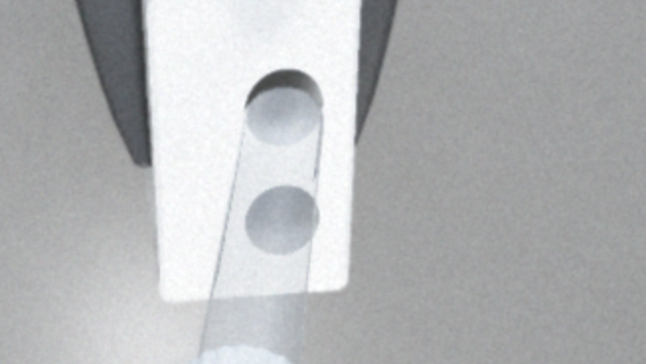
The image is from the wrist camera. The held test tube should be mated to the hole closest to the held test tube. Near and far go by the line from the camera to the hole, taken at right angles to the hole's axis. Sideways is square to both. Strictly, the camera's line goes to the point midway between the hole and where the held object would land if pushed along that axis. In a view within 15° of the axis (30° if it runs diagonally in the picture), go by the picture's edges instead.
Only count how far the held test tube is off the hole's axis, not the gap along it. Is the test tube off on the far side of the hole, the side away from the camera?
No
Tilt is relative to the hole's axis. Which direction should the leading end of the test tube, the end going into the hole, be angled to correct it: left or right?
left
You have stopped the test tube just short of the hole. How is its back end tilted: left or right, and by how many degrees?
Left, 20°
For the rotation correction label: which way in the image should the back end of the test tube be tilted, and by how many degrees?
Right, 20°
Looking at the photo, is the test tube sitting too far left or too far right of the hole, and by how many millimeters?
Too far left, 1 mm
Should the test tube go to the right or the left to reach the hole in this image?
The right
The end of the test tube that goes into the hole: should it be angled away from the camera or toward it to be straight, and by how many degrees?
Away from the camera, 9°
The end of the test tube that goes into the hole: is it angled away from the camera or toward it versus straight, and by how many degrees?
Toward the camera, 9°
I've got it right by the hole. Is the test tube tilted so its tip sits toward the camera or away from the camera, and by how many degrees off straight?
Tip toward the camera, 9°
